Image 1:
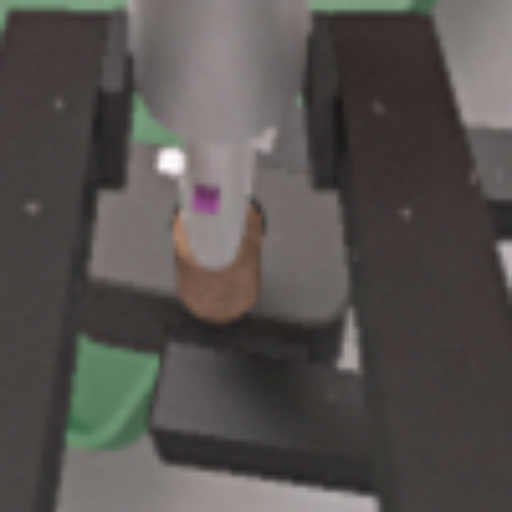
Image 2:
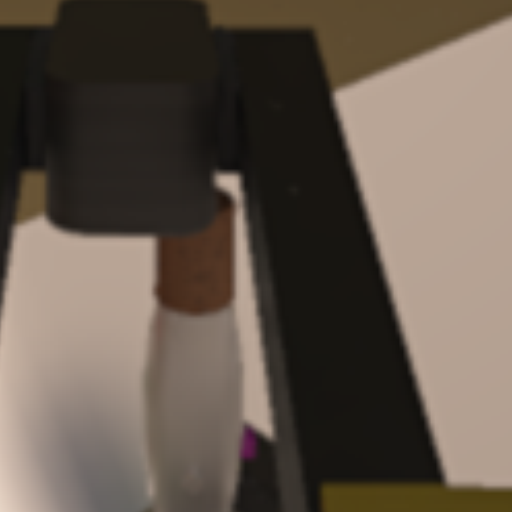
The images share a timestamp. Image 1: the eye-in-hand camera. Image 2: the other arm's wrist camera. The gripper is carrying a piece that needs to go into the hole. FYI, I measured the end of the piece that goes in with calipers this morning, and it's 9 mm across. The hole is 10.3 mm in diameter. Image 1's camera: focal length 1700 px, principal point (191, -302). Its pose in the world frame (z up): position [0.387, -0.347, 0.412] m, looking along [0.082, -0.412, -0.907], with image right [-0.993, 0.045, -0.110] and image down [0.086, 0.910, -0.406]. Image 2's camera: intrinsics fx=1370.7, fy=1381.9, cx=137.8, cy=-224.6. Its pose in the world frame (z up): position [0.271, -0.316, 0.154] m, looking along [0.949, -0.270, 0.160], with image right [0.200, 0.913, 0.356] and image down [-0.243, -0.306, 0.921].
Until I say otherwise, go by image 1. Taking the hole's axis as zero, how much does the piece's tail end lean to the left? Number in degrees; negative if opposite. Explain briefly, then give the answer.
Tip at (218, 280)
50 mm back along its center line: (219, 11)
If it were straight, that would be at (231, 11)
The difference has a component of 12.1 px to the left
At about 11.73 px/mm, that's 12.1 / 11.73 = 1.0 mm
Its tail end leans asin(1.0 / 50) = 1° that way, so its tip points to the right
Answer: 1
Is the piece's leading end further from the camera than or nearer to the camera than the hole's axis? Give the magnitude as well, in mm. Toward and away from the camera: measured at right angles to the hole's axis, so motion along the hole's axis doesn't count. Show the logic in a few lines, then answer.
Image 1: tip at (218, 280), hole at (219, 225)
Image 2: tip at (195, 199), hole at (129, 175)
Let g be the gap along the axis, d the offset away from image 1's camera, and s the offset to the right in image 1
s ≈ 0.2 mm
In image 1 it looks -5.6 mm out along the axis: 0.46 g + 0.89 d = -5.6
In image 2 it looks 2.4 mm out along the axis: 0.92 g - 0.06 d + 0.39 s = 2.4
Solving: g = 2.0 mm, d = -7.3 mm
Answer: 7.3 mm nearer
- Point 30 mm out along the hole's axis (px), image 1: (226, 77)
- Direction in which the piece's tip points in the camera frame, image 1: [0.01, 0.70, 0.71]
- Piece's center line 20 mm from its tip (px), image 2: (193, 369)
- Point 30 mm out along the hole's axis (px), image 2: (127, 431)
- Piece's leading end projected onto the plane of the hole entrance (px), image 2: (195, 181)
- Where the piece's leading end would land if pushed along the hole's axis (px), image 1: (217, 289)
